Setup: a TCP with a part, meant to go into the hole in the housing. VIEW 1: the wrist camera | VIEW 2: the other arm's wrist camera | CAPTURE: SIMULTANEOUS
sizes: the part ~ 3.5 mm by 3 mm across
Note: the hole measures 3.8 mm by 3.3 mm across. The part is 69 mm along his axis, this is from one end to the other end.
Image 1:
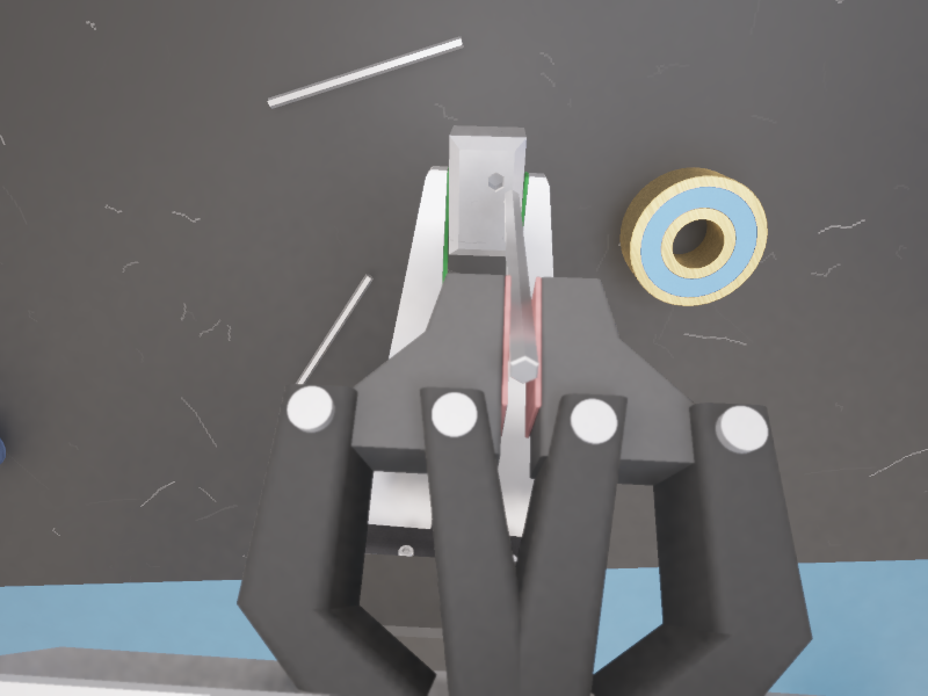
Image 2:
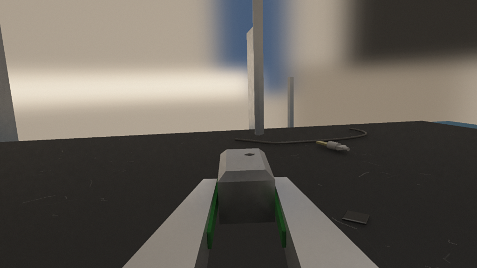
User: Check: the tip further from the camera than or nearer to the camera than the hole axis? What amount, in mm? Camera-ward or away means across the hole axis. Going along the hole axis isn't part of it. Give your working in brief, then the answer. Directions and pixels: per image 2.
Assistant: Image 2: tip at (259, 134), hole at (249, 154)
Image 1: tip at (511, 197), hole at (495, 182)
Let g be the gap along the axis, d the offset away from image 2's camera, and s the offset to the right in image 2
s ≈ 3.5 mm
In image 2 it looks 6.6 mm out along the axis: 0.95 g + 0.3 d - 0.01 s = 6.6
In image 1 it looks 3.1 mm out along the axis: 0.24 g - 0.97 d + 0.1 s = 3.1
Solving: g = 7.3 mm, d = -1.0 mm
Answer: Nearer, 1.0 mm
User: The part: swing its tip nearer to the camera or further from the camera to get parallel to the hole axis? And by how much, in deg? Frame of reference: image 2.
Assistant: 0 degrees
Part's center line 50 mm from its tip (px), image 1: (518, 297)
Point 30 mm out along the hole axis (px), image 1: (494, 224)
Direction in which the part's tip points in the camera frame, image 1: [0.05, -0.50, 0.86]
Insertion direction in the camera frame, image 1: [0.05, -0.50, 0.86]
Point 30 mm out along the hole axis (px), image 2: (247, 66)
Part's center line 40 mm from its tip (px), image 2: (257, 8)
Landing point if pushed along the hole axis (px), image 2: (259, 154)
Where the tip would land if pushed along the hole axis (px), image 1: (510, 188)
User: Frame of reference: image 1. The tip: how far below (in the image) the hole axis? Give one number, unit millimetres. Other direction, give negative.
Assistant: +1.3
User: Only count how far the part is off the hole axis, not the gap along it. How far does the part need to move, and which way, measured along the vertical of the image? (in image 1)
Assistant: 1.3 mm toward the top
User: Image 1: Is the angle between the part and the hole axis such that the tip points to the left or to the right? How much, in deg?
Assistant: 0 degrees
